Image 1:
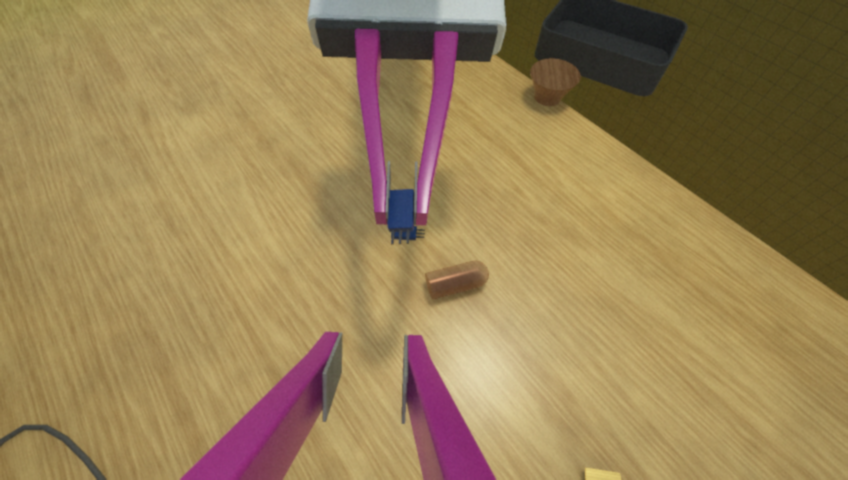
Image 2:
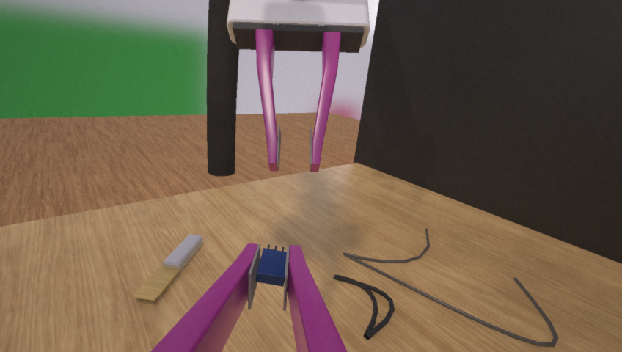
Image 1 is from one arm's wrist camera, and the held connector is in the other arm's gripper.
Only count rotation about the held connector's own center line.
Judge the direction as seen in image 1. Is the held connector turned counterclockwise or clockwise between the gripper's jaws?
counterclockwise
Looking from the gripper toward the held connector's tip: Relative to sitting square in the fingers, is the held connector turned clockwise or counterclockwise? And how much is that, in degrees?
clockwise, 9°
